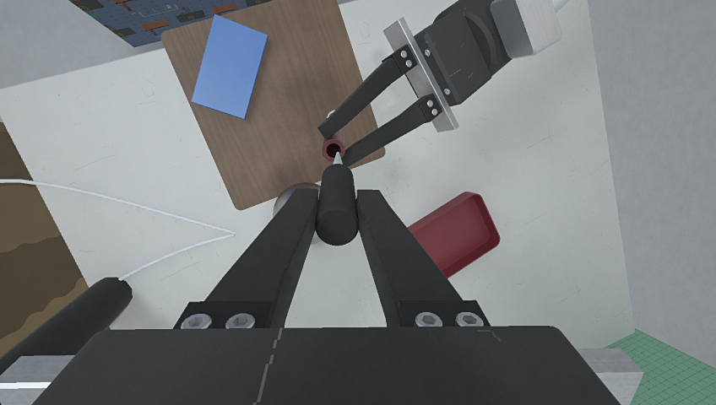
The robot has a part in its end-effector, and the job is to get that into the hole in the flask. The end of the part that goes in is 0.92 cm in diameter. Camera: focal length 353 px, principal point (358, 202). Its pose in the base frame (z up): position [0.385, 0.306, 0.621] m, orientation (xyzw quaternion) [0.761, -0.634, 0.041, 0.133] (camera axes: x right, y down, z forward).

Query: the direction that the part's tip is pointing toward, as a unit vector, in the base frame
[0.26, -0.13, -0.96]

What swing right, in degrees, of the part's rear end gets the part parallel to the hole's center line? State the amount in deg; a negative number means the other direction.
0.1

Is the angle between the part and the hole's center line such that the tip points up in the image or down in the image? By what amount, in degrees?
up, 1.4°

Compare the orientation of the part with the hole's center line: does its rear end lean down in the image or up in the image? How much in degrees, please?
down, 1.4°

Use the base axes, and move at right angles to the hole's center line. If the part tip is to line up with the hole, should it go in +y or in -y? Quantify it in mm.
+y, 2.5 mm

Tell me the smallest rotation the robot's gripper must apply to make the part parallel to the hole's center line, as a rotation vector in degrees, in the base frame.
[0, 1, 0]

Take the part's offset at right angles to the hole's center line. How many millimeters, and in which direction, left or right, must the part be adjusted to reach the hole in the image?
3.2 mm, left

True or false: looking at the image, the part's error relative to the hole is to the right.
True
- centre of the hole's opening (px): (333, 150)
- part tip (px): (338, 153)
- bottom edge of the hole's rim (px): (333, 157)
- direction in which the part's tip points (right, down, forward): [-0.05, -0.38, 0.93]

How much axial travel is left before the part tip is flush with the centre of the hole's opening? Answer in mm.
Unclear when looking along the axis: about 0 to 25 mm. A look from the side would help.
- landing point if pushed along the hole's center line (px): (338, 147)
